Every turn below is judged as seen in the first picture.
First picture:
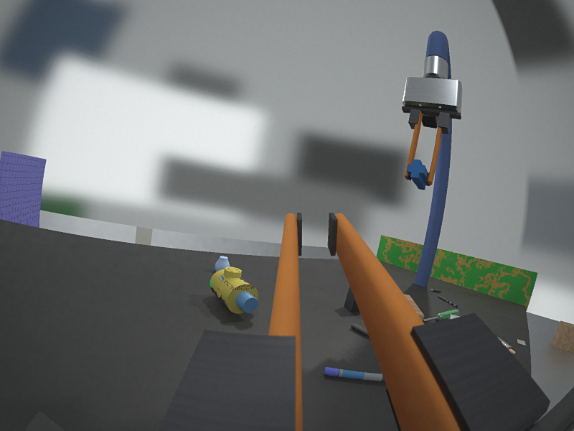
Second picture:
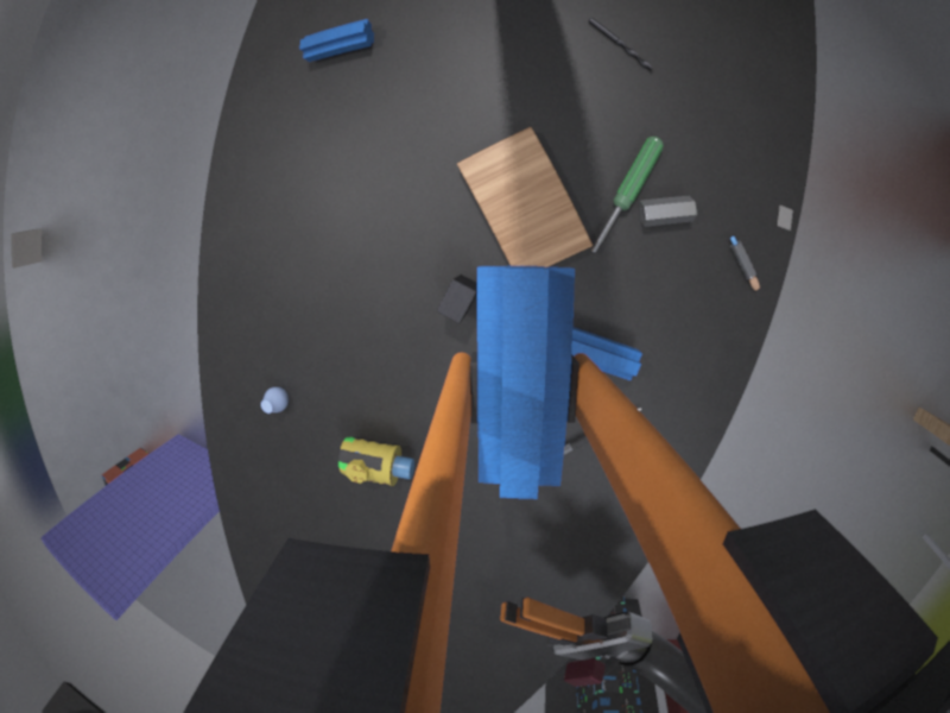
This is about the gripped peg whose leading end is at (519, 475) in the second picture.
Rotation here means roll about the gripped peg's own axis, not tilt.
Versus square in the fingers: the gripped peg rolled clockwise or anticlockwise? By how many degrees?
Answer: 6.0° anticlockwise

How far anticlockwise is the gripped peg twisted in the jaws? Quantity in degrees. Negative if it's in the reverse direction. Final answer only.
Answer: +6.0

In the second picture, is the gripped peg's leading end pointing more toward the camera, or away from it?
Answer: away
